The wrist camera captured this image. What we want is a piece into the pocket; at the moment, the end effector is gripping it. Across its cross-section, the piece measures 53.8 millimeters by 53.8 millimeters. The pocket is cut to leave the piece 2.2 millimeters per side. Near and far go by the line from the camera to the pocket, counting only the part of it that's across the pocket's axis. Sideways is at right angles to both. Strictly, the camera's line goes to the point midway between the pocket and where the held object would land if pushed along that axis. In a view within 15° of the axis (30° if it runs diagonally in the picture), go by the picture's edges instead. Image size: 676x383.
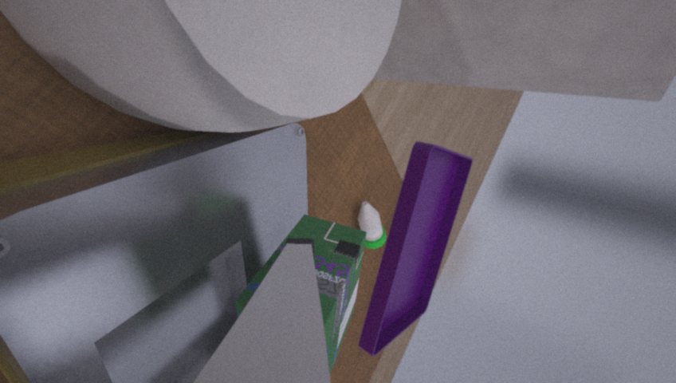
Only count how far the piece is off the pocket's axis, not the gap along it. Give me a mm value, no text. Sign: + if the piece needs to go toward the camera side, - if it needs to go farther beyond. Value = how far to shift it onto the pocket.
10
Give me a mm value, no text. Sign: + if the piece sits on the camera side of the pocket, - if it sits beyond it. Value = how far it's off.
-10
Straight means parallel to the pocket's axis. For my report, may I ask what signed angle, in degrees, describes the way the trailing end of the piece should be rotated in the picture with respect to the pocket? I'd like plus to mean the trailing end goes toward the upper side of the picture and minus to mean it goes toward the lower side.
-4°
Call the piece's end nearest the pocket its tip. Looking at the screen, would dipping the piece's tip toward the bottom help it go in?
No
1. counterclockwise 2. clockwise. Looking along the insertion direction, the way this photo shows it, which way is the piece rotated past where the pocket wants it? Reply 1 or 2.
1
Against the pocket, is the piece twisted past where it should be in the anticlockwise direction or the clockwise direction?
anticlockwise
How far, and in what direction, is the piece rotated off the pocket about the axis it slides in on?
4 degrees counterclockwise
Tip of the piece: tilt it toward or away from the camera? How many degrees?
Away, 9°
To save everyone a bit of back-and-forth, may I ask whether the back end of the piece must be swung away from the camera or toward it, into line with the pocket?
Toward
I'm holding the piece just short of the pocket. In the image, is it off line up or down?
up
